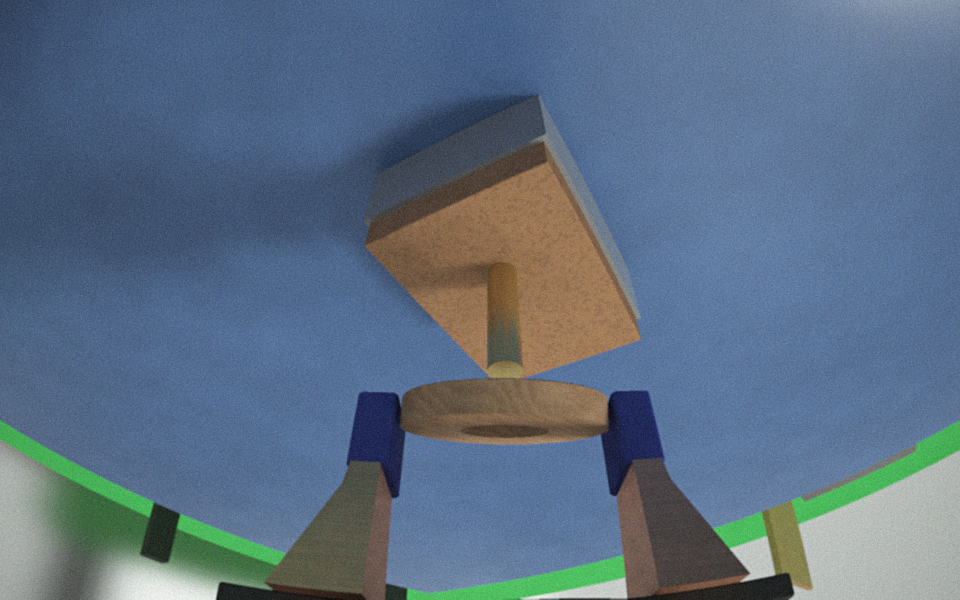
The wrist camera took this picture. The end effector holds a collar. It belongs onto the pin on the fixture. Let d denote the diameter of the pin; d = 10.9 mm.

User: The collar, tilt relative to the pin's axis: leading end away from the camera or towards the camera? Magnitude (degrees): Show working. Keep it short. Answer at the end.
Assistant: If it were straight, the collar would be seen about 58° from end-on
It's seen about 78° from end-on
Its rear end leans 78 - 58 = 20° away from the camera, so its leading end points towards the camera
Final answer: towards, 20 degrees
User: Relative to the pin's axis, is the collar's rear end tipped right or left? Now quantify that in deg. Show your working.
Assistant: Leading end at (504, 402)
10 mm back along its center line: (504, 441)
If it were straight, that would be at (505, 437)
The difference has a component of 1.5 px left
At about 4.02 px/mm, that's 1.5 / 4.02 = 0.4 mm
Its rear end leans asin(0.4 / 10) = 2° that way, so its leading end points right
Final answer: left, 2 degrees
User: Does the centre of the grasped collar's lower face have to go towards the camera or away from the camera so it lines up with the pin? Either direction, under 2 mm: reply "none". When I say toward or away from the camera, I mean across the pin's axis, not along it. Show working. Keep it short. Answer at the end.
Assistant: Leading end at (504, 402), pin at (505, 371)
Gap along the axis ≈ 19.5 mm
Pushed straight on, it lands at (503, 343)
Its miss has a component of 28.4 px towards the camera
Scale that way ≈ 2.05 px/mm
Offset = 28.4 / 2.05 = 13.9 mm
Final answer: away
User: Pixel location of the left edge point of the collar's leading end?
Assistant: (404, 400)
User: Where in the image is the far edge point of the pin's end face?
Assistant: (505, 381)
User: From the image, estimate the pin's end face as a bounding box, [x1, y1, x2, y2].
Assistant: [487, 361, 523, 381]
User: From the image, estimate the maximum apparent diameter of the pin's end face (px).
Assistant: 36 px
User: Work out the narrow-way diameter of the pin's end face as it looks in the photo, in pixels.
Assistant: 21 px
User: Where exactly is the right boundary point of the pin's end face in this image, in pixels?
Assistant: (523, 371)
